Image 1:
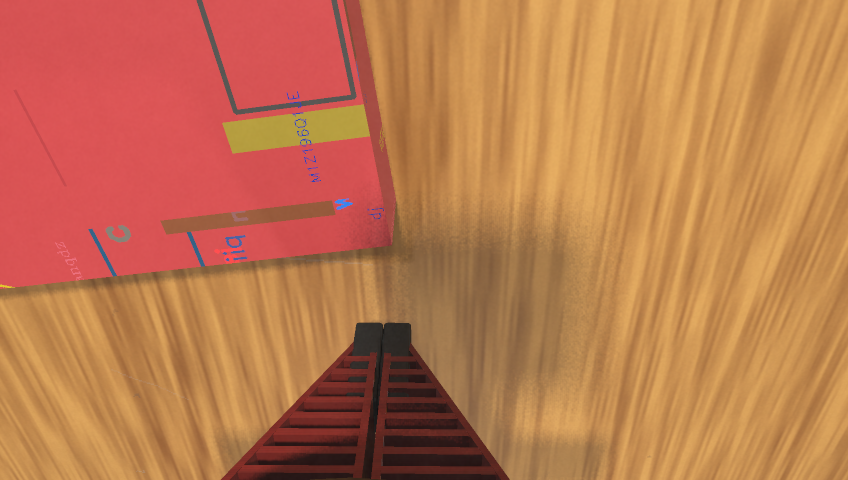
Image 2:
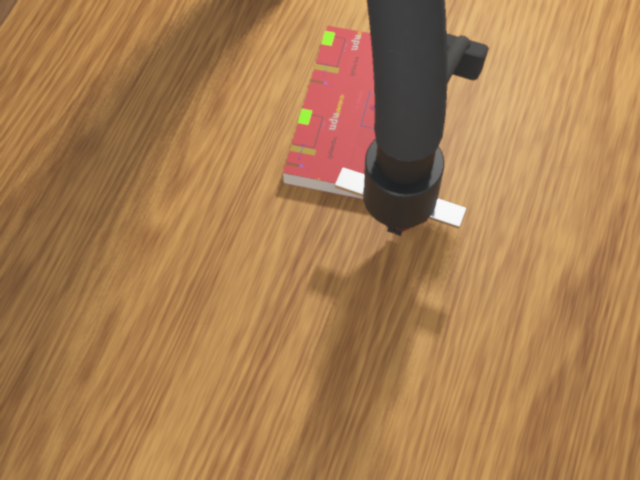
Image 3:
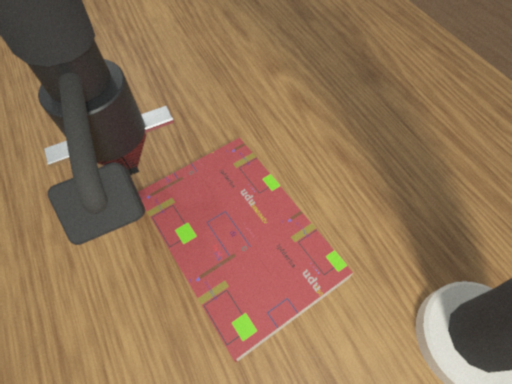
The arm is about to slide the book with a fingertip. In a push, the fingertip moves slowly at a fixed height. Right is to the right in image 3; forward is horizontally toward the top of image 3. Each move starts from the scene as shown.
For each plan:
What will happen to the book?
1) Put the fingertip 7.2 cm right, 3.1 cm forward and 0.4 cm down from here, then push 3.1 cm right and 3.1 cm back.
It slides, and turns clockwise by about 10° (seen from above).
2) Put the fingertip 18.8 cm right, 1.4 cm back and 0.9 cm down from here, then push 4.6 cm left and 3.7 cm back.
It slides along with almost no turn.
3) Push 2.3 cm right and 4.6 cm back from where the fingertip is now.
It slides, and turns counterclockwise by about 10° (seen from above).
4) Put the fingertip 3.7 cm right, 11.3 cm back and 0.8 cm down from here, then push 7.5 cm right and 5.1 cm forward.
It slides, and turns clockwise by about 15° (seen from above).
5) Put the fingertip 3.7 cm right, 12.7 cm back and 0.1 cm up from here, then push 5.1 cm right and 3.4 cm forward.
It slides along with almost no turn.
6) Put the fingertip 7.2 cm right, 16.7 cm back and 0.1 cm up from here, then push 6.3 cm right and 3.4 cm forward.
It slides, and turns counterclockwise by about 20° (seen from above).
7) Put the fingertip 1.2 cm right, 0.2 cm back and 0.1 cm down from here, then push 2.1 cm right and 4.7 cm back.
It slides, and turns counterclockwise by about 10° (seen from above).
